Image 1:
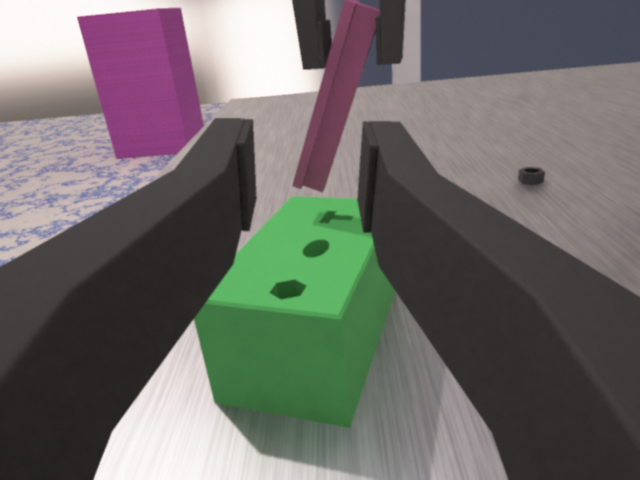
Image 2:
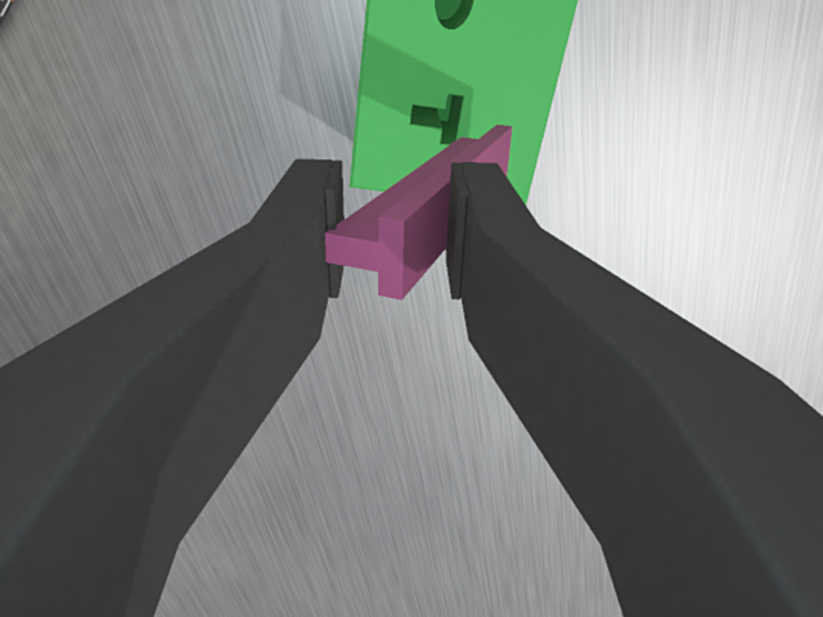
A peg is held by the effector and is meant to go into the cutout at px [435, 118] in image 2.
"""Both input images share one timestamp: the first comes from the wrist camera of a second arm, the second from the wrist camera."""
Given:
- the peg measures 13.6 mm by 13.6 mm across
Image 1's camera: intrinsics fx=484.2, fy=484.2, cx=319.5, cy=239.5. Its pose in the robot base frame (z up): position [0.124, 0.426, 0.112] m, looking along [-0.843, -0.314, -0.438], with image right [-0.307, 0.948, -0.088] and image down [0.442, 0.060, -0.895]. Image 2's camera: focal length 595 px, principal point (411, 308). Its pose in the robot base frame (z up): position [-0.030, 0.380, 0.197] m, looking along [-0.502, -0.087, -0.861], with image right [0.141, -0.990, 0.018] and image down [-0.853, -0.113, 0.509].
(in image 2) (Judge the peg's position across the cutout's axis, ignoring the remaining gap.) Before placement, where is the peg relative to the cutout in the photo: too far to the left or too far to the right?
It's too far to the right.
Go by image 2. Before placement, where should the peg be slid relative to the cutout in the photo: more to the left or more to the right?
It should be slid more to the left.
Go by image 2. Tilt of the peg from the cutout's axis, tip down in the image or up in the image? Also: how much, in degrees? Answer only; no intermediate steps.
2.3° down
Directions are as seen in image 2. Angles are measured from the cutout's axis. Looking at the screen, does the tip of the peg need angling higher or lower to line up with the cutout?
Higher
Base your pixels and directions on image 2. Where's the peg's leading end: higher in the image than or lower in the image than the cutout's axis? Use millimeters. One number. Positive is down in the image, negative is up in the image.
+5
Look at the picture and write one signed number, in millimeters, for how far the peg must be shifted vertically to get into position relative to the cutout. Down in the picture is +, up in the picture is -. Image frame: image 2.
-5 mm
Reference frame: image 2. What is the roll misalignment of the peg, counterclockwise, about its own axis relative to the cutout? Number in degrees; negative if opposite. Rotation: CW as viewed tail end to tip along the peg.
+6.7
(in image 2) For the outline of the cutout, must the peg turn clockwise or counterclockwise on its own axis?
Clockwise
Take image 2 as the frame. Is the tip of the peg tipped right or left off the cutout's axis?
Right
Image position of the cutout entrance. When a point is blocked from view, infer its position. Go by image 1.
(337, 217)
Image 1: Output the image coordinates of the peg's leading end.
(309, 185)
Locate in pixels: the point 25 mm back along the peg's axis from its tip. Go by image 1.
(325, 134)
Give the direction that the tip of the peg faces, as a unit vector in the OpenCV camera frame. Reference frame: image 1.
[-0.28, 0.81, 0.51]
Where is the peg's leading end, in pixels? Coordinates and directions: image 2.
(484, 149)
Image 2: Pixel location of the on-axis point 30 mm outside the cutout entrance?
(441, 147)
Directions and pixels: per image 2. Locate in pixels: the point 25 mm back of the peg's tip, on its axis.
(457, 172)
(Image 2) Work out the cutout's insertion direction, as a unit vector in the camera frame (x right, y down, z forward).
[-0.02, -0.51, 0.86]
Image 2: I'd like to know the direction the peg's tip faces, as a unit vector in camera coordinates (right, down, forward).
[0.35, -0.44, 0.82]
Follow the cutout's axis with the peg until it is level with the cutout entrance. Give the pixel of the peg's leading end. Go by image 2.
(478, 136)
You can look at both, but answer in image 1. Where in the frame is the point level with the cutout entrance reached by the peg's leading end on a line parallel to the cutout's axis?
(312, 212)
